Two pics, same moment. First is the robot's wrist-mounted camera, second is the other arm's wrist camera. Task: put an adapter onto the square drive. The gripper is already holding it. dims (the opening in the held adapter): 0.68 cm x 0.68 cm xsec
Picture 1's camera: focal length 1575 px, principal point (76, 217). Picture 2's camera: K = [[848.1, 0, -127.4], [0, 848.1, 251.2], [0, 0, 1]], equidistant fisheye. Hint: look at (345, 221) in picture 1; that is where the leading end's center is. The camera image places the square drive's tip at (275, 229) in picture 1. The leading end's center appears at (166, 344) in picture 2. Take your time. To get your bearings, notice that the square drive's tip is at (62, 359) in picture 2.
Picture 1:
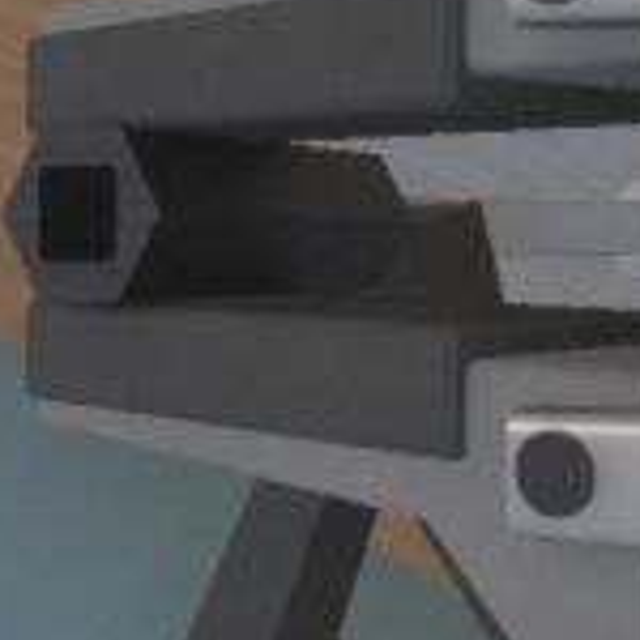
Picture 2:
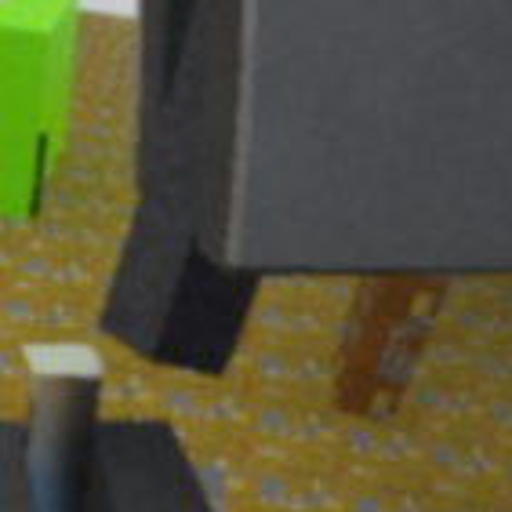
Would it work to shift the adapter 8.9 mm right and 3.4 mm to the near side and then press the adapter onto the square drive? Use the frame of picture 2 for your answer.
No. That move goes the wrong way. Swing the adapter's tail end 11° left and 4° to the near side, pivoting on its leading end. Twist it 3° counterclockwise, as seen from its tail end. Shift the adapter 8.9 mm left and 3.4 mm to the near side. Then guide it straight on.
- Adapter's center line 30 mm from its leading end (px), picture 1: (153, 215)
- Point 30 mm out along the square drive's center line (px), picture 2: (98, 7)
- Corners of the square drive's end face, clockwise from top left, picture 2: (21, 344), (89, 345), (106, 375), (33, 374)
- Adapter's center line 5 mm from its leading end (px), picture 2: (184, 293)
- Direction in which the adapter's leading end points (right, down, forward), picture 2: [-0.23, 0.93, 0.28]
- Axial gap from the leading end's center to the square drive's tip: 1.4 mm
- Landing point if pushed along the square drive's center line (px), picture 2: (163, 359)
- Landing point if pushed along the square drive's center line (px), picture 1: (356, 221)
